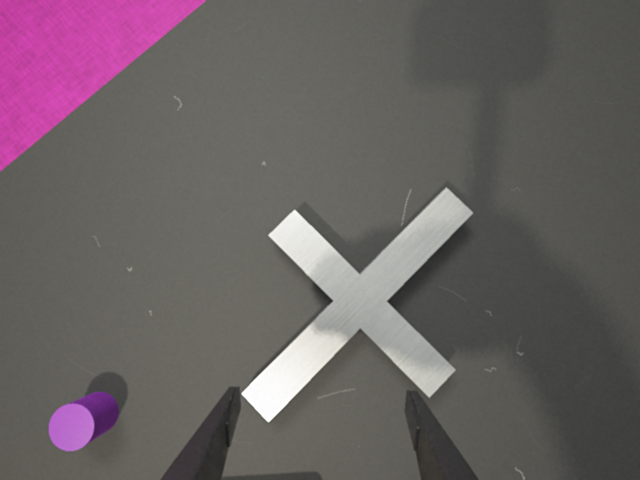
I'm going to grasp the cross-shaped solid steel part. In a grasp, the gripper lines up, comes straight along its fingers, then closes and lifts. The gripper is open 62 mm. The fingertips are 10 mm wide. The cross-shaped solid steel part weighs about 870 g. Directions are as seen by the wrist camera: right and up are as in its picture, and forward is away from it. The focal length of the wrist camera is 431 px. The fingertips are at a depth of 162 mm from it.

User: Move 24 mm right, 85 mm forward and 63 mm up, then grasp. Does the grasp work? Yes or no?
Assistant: No

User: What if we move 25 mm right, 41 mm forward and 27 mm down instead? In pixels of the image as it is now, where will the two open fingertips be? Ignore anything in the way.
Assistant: [310, 422] and [441, 425]

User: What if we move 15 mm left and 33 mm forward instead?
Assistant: [221, 370] and [357, 373]

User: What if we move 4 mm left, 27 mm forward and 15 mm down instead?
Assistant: [242, 408] and [383, 411]

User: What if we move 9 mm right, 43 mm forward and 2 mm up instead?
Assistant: [275, 360] and [405, 363]

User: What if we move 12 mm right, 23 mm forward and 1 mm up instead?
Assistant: [278, 374] and [422, 377]

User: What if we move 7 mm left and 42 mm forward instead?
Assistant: [241, 364] and [372, 367]

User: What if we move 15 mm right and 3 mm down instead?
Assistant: [279, 405] and [444, 408]

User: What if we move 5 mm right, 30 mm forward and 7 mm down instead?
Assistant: [263, 387] and [402, 390]
